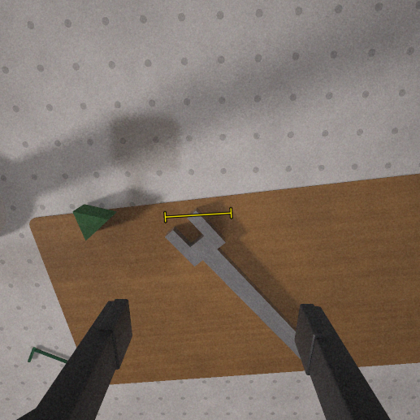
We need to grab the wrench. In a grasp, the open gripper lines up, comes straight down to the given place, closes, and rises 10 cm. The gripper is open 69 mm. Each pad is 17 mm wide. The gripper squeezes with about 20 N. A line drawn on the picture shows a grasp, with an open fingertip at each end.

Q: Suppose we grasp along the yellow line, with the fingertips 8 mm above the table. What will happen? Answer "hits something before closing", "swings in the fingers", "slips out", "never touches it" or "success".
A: swings in the fingers
